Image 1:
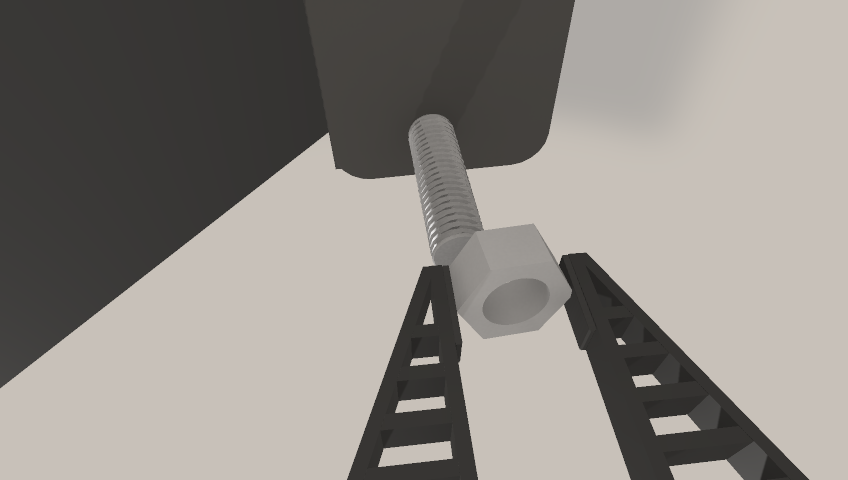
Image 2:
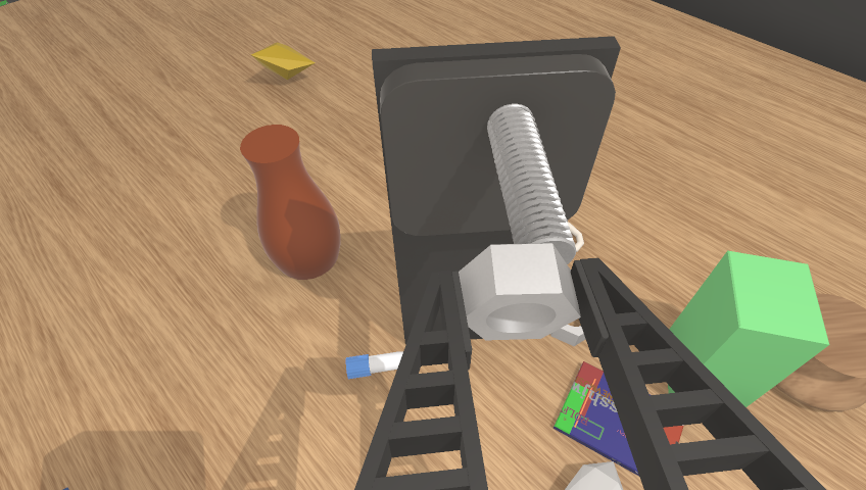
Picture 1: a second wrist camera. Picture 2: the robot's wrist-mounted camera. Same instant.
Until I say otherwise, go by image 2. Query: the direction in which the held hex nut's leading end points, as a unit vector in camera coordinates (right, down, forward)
[-0.03, -0.83, 0.55]
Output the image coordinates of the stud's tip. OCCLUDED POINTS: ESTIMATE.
x=547, y=257
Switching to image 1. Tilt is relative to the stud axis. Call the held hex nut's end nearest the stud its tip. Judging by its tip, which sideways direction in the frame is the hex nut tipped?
Left
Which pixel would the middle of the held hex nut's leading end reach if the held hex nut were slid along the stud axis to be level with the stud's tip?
x=496, y=252
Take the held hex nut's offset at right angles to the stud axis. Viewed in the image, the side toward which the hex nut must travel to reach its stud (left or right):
Left
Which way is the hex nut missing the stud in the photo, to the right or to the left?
It's missing it to the right.
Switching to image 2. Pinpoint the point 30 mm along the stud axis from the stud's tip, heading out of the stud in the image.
x=576, y=363
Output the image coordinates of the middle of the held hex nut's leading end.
x=513, y=270
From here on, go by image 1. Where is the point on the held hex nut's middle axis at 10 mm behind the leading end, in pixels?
x=511, y=291
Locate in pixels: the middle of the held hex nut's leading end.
x=500, y=263
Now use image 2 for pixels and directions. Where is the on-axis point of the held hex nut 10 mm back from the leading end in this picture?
x=518, y=305
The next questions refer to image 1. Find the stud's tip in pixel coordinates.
x=460, y=255
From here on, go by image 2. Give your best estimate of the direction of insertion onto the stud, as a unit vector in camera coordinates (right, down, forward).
[-0.08, -0.79, 0.61]
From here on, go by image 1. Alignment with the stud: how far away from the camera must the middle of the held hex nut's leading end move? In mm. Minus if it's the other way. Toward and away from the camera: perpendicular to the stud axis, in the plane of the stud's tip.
-2.9
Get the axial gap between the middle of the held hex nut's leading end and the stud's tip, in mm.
3.7 mm
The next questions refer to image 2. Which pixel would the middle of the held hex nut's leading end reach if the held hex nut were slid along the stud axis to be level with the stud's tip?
x=511, y=259
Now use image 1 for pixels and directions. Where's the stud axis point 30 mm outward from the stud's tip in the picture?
x=485, y=355
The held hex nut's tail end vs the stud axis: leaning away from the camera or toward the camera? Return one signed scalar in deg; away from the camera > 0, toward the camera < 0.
-4
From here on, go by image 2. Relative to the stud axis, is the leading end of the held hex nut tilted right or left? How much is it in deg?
Right, 4°
